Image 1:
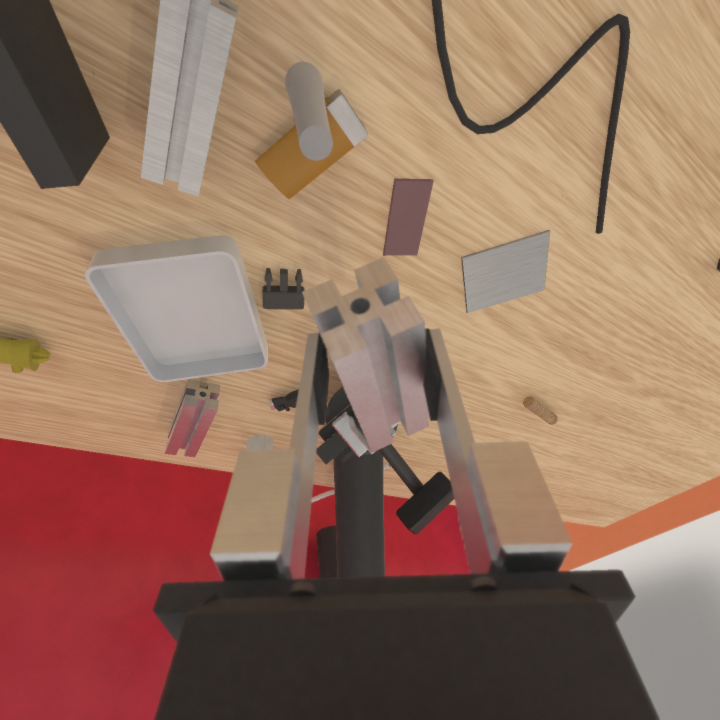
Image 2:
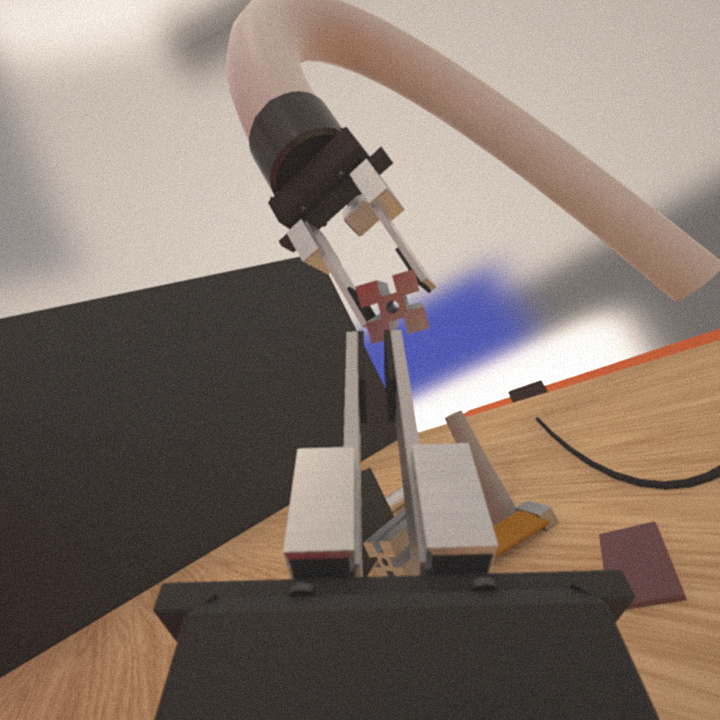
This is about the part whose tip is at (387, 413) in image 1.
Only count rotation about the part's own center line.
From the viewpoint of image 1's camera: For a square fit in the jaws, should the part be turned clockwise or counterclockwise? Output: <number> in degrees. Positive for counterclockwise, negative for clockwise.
-21

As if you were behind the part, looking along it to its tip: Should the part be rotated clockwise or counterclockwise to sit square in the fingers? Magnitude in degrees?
Clockwise, 21°

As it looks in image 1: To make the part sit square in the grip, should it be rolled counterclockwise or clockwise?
Clockwise

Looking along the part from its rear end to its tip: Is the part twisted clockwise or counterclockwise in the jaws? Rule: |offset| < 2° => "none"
Counterclockwise

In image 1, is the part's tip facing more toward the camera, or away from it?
Away
